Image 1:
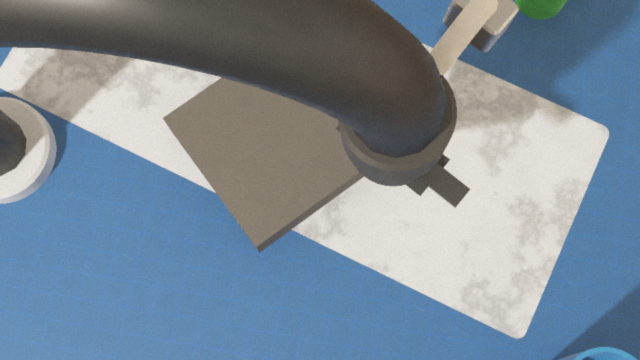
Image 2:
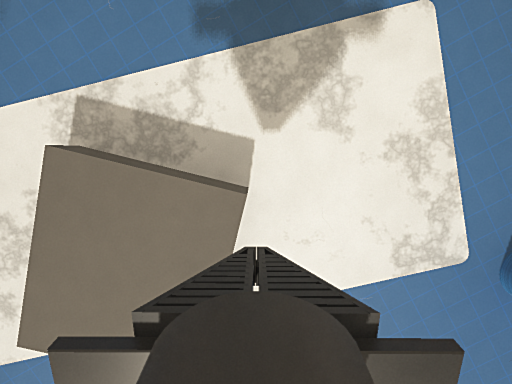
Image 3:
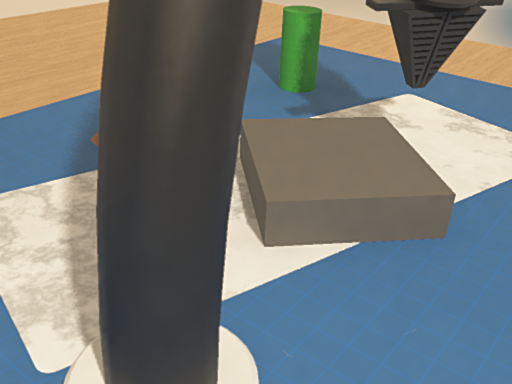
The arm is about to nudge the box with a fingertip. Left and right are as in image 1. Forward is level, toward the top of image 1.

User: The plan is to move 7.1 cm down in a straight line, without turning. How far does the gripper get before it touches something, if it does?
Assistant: About 5.0 cm
